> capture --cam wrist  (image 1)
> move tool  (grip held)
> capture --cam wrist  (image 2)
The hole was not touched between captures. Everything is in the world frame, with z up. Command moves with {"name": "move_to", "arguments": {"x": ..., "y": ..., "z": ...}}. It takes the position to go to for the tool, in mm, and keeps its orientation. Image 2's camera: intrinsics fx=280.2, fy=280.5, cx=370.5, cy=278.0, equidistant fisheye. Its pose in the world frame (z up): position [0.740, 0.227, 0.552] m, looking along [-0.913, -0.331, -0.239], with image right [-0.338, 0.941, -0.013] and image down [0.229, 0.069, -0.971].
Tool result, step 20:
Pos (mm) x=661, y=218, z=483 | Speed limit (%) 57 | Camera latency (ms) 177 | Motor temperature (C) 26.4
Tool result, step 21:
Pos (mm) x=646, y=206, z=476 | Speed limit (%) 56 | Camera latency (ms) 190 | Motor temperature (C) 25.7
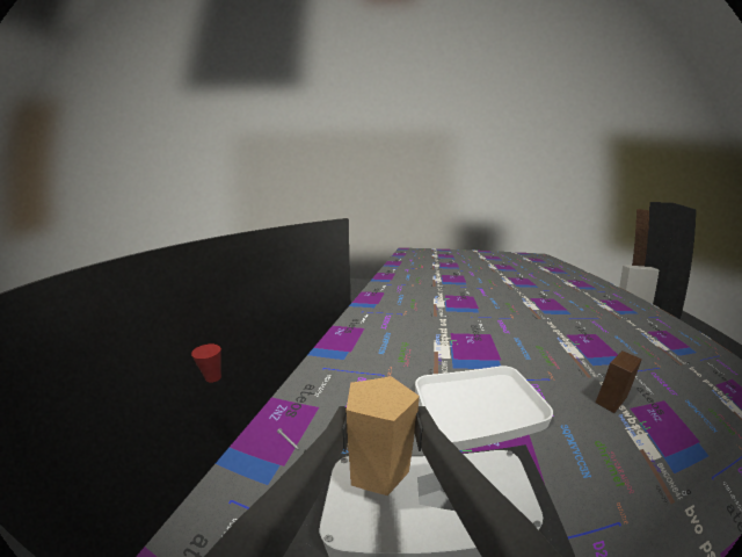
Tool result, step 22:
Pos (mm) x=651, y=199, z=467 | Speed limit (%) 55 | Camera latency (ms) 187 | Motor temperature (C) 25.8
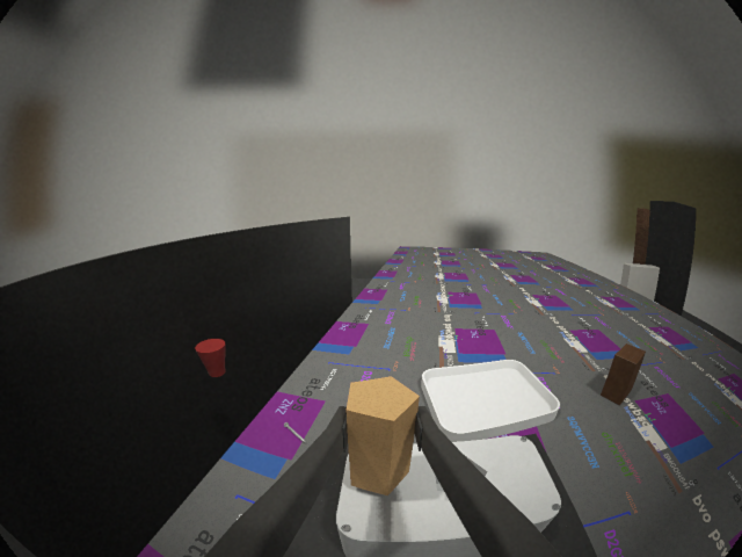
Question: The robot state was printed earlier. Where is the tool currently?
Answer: x=651, y=199, z=467

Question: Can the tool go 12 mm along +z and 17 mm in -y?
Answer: {"name": "move_to", "arguments": {"x": 651, "y": 182, "z": 479}}

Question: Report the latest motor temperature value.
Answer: 25.8 C

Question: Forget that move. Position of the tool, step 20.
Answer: x=661, y=218, z=483
